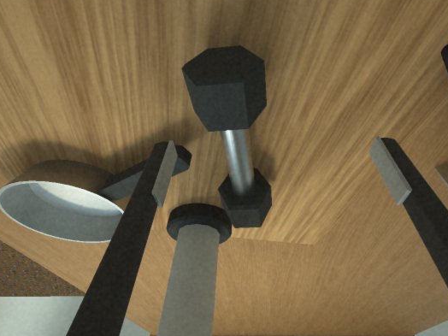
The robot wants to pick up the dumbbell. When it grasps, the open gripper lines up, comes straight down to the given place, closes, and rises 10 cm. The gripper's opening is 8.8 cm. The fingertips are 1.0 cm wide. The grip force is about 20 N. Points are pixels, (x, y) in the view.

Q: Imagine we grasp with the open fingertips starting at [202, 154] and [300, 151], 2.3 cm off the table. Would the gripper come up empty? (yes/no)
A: no
